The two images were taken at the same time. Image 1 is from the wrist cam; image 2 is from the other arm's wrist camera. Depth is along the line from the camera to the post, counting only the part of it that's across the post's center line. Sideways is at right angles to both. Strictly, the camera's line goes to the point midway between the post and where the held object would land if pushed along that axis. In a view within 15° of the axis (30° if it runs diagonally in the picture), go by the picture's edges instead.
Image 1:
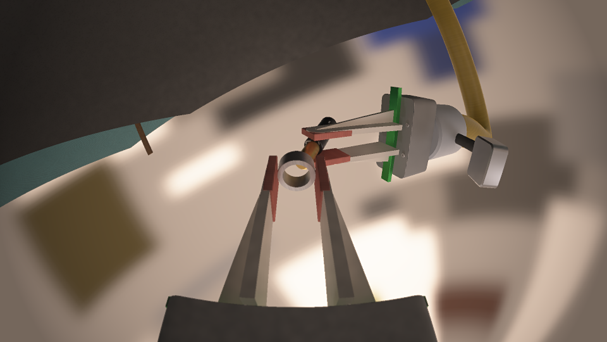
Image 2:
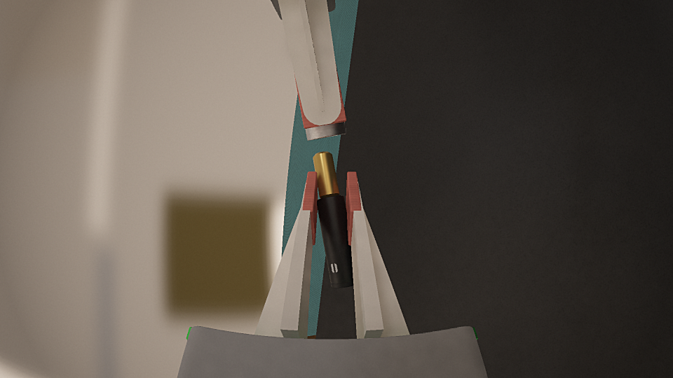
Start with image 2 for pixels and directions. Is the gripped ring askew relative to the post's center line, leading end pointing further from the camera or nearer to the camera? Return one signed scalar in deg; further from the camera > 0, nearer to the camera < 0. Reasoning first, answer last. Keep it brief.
Leading end at [327, 137]
10 mm back along its center line: [324, 122]
If it were straight, that would be at [324, 123]
The difference has a component of 2.3 px nearer to the camera
At about 0.63 px/mm, that's 2.3 / 0.63 = 3.7 mm
Its rear end leans asin(3.7 / 10) = 22° that way, so its leading end points further from the camera
So: 22
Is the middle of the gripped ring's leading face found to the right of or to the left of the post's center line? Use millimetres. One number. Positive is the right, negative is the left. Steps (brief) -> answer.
Leading end at [327, 137], post at [322, 154]
Gap along the axis ≈ 11.1 mm
Pushed straight on, it lands at [329, 152]
Its miss has a component of 7.9 px to the right
Scale that way ≈ 1.52 px/mm
Offset = 7.9 / 1.52 = 5.2 mm
So: 5.2
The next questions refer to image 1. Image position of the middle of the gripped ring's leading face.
[296, 166]
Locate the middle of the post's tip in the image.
[301, 164]
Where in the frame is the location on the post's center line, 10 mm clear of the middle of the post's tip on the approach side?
[296, 170]
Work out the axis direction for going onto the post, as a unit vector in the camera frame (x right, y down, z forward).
[0.34, -0.54, 0.77]
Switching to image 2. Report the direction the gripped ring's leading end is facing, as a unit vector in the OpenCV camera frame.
[0.18, 0.97, 0.19]
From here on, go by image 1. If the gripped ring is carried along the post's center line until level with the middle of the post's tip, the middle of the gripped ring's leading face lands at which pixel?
[301, 158]
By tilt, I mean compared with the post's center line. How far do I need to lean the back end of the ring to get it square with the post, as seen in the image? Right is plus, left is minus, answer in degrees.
-19°
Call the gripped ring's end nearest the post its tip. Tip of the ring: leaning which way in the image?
Left
